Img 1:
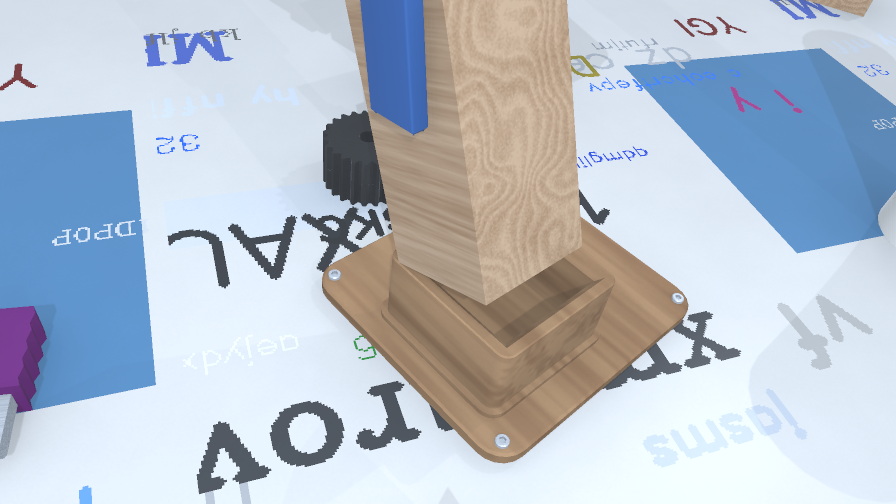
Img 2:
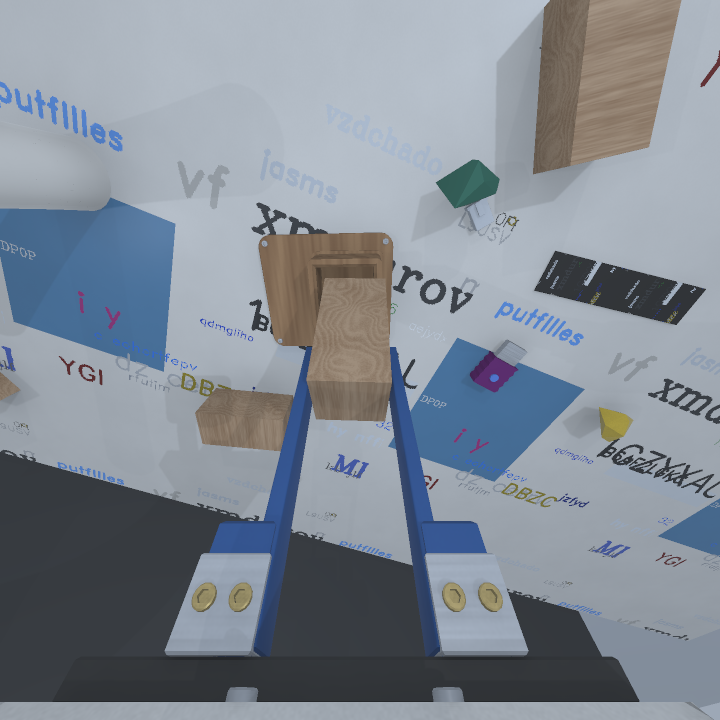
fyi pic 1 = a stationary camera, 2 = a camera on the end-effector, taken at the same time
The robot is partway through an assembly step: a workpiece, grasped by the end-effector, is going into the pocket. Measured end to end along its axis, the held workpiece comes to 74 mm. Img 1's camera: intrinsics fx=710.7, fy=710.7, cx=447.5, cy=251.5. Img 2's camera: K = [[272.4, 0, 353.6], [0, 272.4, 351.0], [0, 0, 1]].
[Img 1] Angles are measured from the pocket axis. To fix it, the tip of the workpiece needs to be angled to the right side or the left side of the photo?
It needs to be angled to the left side.
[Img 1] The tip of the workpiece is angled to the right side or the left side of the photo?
It is angled to the right side.
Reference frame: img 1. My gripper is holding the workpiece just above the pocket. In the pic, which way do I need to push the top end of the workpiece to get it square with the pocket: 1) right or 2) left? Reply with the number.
1
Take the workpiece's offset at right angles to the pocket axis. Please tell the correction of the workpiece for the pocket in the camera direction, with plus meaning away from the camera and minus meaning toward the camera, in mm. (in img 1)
+4.7 mm
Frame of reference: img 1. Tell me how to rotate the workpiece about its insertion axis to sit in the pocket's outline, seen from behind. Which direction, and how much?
Counterclockwise, 2 degrees
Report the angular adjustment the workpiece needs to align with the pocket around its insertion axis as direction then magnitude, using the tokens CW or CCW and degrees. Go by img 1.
CCW 2
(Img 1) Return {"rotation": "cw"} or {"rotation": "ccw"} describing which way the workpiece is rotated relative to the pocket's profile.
{"rotation": "cw"}
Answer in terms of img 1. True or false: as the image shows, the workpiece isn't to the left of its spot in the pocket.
False
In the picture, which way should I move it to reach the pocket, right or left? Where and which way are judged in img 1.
right
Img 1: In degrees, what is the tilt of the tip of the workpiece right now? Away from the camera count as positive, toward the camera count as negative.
-13°
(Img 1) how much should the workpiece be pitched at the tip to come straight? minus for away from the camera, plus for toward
-13°
